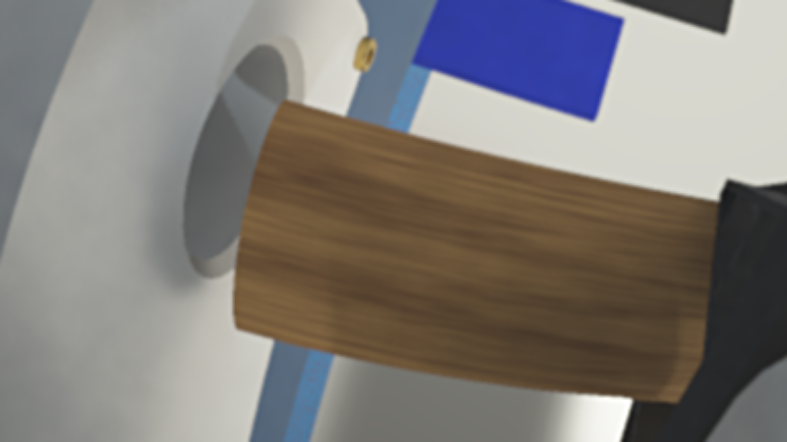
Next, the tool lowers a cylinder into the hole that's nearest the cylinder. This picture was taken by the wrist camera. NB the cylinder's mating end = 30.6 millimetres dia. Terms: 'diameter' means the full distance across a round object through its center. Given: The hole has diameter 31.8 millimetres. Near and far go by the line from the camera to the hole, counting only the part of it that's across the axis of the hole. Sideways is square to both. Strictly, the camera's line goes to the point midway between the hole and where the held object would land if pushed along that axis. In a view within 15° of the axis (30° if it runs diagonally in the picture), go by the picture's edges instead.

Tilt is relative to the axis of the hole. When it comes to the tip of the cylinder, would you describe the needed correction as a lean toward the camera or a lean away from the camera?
Away
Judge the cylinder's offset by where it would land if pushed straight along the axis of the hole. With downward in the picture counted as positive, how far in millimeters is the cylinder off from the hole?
+6.4 mm
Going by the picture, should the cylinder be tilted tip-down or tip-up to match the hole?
tip-up
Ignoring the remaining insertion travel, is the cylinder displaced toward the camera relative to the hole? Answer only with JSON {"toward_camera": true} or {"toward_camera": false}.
{"toward_camera": true}
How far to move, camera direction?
5.8 mm away from the camera.
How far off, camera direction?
5.8 mm too close to the camera.
